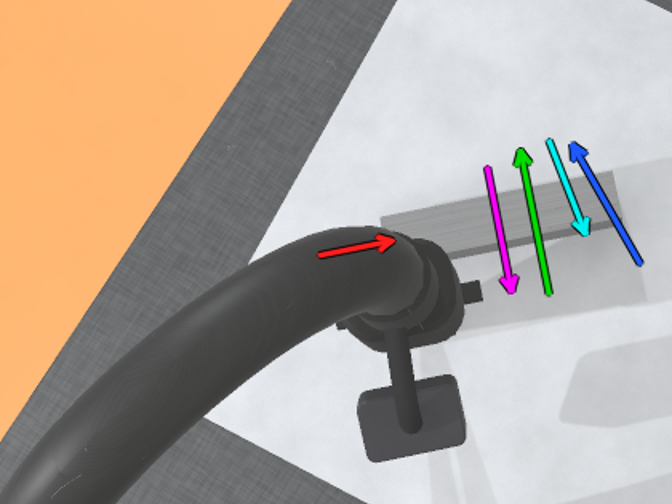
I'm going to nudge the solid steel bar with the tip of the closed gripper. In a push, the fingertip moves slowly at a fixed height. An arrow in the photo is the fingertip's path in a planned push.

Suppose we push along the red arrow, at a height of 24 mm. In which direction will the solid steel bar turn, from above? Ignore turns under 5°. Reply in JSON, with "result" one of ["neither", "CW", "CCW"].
{"result": "neither"}
